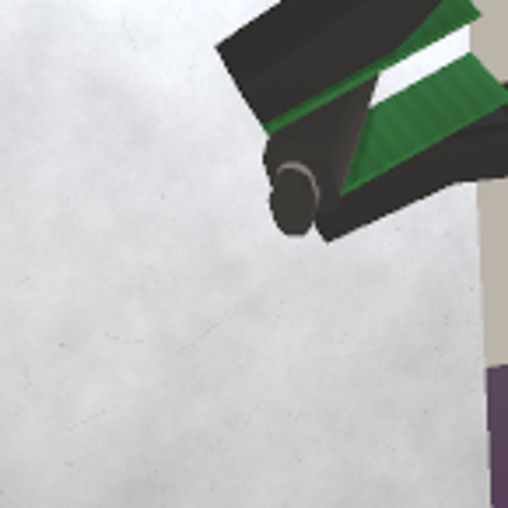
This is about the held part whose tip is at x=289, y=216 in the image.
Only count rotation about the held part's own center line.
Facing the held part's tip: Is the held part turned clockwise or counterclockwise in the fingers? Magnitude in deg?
8.3 degrees clockwise
